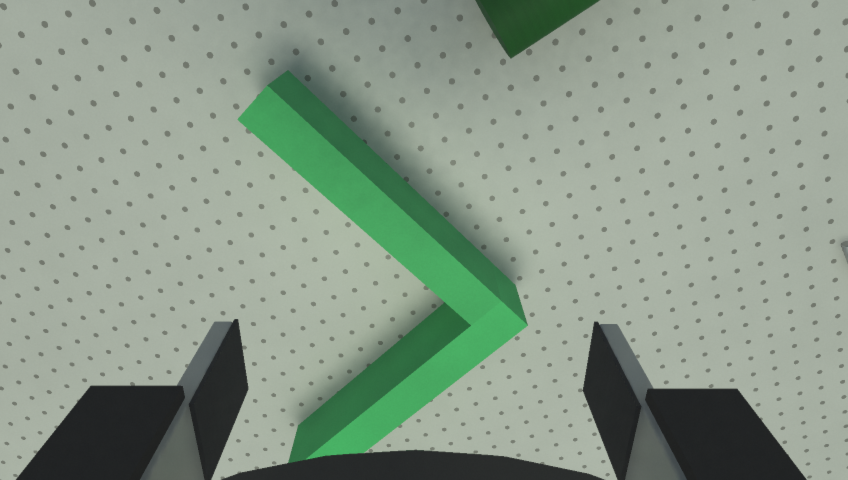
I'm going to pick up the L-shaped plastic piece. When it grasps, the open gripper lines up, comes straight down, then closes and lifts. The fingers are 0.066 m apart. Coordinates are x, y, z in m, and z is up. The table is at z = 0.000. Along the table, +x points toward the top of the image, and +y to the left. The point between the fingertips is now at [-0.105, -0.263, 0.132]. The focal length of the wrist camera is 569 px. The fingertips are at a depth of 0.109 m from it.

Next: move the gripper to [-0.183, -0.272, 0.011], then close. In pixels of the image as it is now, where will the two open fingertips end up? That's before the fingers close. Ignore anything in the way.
[362, 333] and [512, 334]

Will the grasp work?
Yes

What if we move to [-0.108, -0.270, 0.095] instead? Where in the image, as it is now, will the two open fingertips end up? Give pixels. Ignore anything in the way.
[312, 275] and [574, 277]

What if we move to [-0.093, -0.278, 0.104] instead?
[335, 235] and [625, 237]

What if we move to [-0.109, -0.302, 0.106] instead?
[442, 299] and [720, 301]
